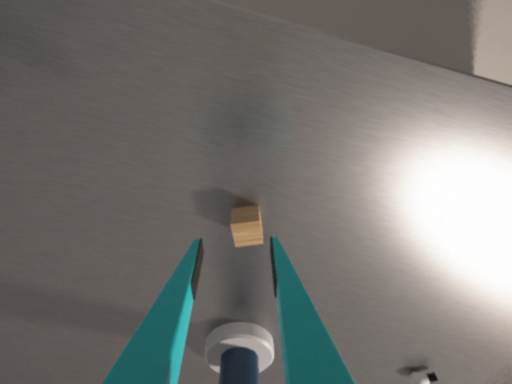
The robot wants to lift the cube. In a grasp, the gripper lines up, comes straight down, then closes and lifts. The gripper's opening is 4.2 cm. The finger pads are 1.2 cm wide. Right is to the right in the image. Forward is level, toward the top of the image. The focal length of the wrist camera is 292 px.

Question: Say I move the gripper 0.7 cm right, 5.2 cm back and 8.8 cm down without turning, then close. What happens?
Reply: It's held firmly, and lifts cleanly.
